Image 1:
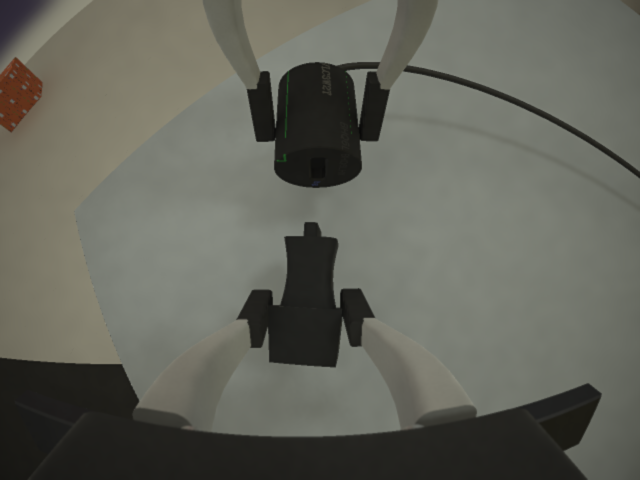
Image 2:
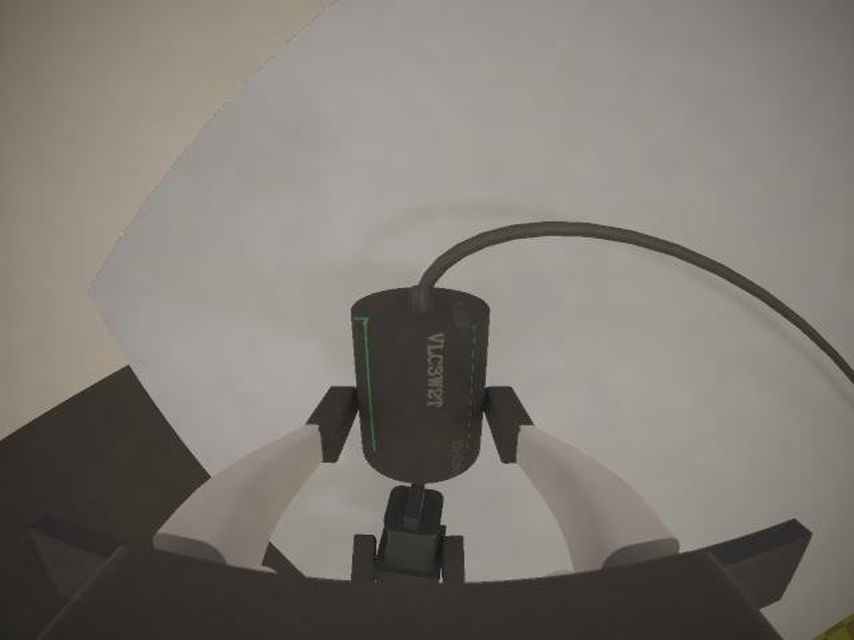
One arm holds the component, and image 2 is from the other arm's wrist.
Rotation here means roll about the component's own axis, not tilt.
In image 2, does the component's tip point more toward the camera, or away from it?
Toward
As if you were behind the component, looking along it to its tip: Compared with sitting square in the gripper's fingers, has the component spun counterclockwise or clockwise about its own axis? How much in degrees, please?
Counterclockwise, 7°
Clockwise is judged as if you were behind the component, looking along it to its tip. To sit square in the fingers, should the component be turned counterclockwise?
No
